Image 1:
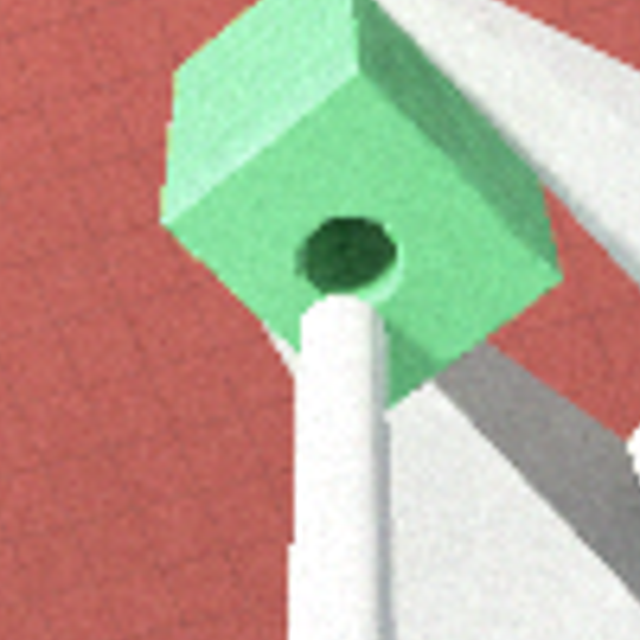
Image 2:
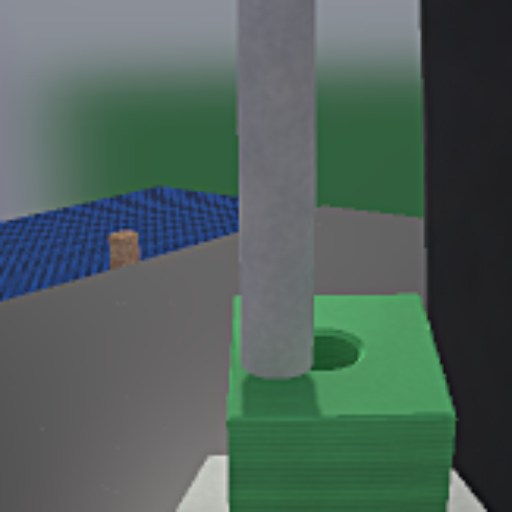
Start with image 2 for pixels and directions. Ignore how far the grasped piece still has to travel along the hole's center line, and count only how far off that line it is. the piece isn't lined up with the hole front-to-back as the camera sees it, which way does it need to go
back, away from the camera

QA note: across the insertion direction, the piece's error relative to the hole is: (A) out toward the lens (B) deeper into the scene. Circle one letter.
A

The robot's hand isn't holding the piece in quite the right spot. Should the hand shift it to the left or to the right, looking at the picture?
It should shift it to the right.

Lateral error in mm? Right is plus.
-3.6 mm

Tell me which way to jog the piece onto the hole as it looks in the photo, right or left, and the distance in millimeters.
Right, 3.6 millimeters

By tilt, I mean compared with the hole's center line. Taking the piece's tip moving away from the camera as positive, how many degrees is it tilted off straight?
-2°

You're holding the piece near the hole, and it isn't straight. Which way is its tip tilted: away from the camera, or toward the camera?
toward
